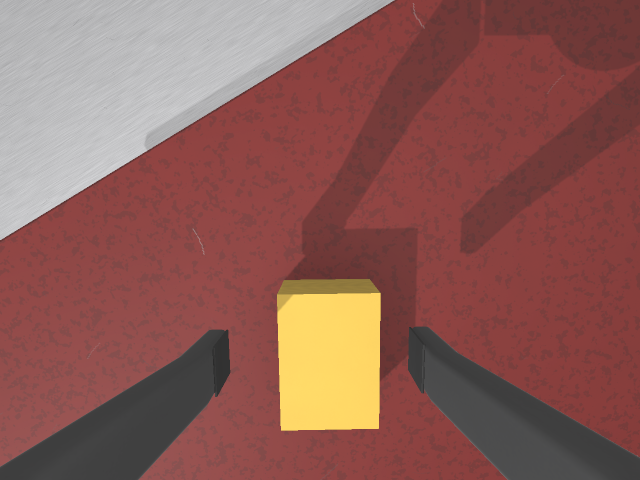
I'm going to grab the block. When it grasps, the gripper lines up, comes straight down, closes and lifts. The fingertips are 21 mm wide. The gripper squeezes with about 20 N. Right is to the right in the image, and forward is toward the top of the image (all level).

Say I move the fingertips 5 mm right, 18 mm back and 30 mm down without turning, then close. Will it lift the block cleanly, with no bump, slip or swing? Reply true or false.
true

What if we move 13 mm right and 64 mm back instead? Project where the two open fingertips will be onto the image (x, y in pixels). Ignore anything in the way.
(259, 476) and (429, 473)

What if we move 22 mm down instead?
(242, 330) and (394, 328)

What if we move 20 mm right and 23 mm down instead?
(279, 329) and (430, 327)

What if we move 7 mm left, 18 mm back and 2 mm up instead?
(213, 391) and (392, 388)

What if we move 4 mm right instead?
(238, 351) and (416, 348)

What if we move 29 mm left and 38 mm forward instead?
(161, 270) and (347, 267)

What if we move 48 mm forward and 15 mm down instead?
(236, 243) and (401, 241)

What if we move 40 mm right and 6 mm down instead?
(315, 344) and (485, 342)
